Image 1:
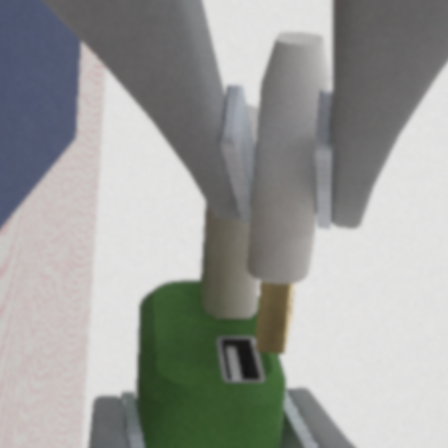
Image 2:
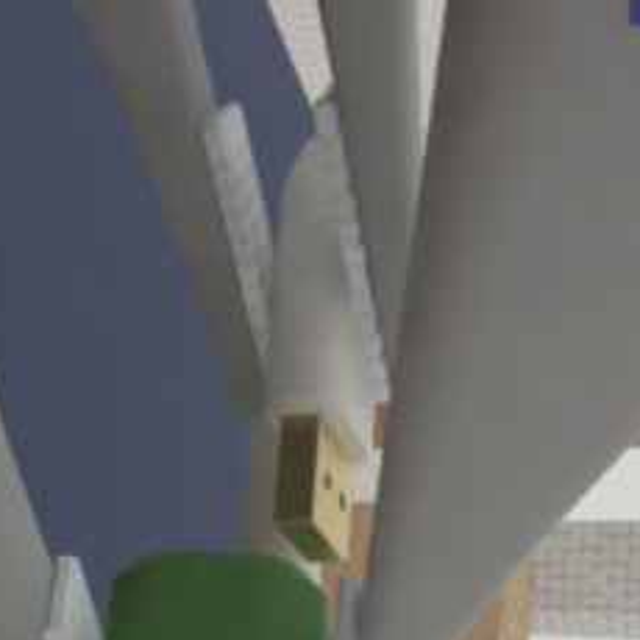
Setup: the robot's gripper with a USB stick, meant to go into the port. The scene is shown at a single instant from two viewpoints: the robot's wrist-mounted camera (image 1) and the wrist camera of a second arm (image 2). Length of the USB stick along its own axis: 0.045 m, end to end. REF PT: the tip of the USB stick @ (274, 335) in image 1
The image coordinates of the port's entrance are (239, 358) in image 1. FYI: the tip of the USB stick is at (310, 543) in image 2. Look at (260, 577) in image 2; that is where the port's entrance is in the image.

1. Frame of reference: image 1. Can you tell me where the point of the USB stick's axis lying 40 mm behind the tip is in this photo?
(296, 76)
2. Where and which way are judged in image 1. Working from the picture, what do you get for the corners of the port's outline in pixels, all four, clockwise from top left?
(220, 338), (251, 338), (261, 380), (227, 380)
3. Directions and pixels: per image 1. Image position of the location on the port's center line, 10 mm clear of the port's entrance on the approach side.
(244, 299)
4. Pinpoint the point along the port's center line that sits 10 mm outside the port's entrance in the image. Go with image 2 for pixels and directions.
(267, 488)
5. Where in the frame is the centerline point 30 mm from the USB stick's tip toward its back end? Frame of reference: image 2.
(329, 288)
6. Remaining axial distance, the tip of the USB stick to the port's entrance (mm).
4 mm
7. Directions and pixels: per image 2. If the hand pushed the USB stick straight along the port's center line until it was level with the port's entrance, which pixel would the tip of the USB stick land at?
(308, 580)
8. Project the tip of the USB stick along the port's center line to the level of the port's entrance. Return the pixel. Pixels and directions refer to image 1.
(271, 358)
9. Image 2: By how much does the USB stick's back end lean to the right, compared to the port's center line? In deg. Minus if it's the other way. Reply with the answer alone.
0
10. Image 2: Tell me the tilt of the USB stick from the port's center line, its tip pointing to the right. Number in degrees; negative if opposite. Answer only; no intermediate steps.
0
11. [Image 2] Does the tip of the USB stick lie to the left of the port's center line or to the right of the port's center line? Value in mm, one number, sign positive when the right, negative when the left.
5
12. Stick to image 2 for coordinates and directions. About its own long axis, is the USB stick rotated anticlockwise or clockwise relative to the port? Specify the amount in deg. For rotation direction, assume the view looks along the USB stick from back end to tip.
Clockwise, 15°
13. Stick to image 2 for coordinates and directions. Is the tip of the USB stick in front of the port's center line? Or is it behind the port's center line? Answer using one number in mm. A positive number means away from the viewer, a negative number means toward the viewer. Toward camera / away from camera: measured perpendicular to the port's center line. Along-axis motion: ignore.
0
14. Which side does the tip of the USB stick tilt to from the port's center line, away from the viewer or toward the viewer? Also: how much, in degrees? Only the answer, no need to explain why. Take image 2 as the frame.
Toward, 1°
